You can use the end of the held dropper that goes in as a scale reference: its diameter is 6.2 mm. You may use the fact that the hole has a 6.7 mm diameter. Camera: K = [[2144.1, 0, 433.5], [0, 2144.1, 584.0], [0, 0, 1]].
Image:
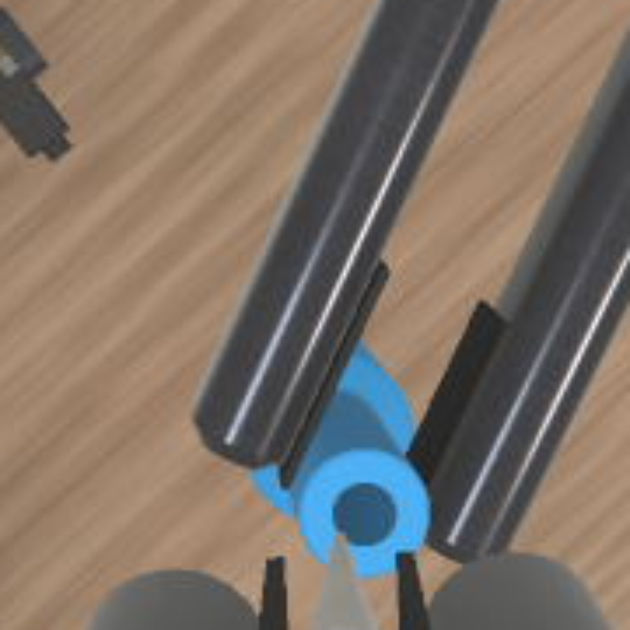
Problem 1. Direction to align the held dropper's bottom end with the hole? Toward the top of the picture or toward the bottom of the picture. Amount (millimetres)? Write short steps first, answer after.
Tip at (339, 539), hole at (364, 514)
Gap along the axis ≈ 17.5 mm
Pushed straight in, it lands at (326, 506)
Its miss has a component of 9.0 px toward the top of the picture
Scale that way ≈ 9.59 px/mm
Offset = 9.0 / 9.59 = 0.9 mm
So: 0.9 mm down
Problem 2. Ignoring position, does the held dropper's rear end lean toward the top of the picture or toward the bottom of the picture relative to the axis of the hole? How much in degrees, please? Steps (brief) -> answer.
Tip at (339, 539)
30 mm back along its center line: (342, 610)
If it were straight, that would be at (366, 609)
The difference has a component of 0.5 px toward the bottom of the picture
At about 12.03 px/mm, that's 0.5 / 12.03 = 0.0 mm
Its rear end leans asin(0.0 / 30) = 0° that way
So: 0°
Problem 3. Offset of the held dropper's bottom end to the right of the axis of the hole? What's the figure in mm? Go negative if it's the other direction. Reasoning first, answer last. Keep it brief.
Tip at (339, 539), hole at (364, 514)
Gap along the axis ≈ 17.5 mm
Pushed straight in, it lands at (326, 506)
Its miss has a component of 37.7 px to the left
Scale that way ≈ 9.72 px/mm
Offset = 37.7 / 9.72 = 3.9 mm
So: -3.9
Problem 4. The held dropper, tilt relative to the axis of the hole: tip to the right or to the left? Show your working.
Tip at (339, 539)
30 mm back along its center line: (342, 610)
If it were straight, that would be at (366, 609)
The difference has a component of 23.4 px to the left
At about 12.32 px/mm, that's 23.4 / 12.32 = 1.9 mm
Its rear end leans asin(1.9 / 30) = 4° that way, so its tip points to the right
So: Right
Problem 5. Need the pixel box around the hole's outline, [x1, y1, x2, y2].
[332, 482, 396, 546]
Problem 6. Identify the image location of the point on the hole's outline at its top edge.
(364, 482)
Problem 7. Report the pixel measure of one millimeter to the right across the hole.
9.7
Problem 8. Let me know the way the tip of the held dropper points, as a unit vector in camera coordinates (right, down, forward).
[-0.05, -0.21, 0.98]
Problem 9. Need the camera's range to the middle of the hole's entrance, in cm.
22.1 cm
